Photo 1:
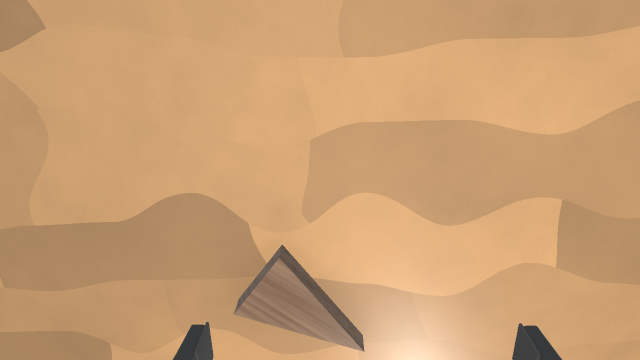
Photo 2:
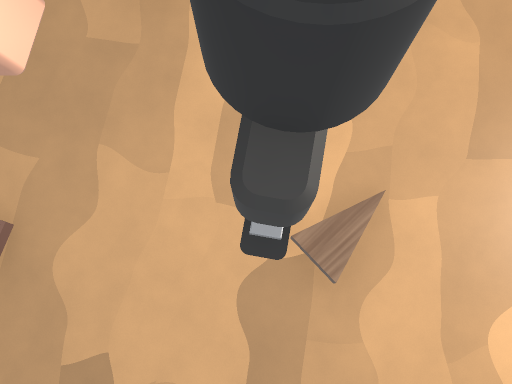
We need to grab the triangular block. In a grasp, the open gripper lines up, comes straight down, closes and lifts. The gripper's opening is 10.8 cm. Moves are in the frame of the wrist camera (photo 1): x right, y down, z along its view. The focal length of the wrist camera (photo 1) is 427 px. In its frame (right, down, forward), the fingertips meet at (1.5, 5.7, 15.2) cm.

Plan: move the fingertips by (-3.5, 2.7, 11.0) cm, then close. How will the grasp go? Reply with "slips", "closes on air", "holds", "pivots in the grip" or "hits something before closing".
holds

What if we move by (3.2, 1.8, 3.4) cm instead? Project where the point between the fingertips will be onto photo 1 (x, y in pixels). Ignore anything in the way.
(426, 351)
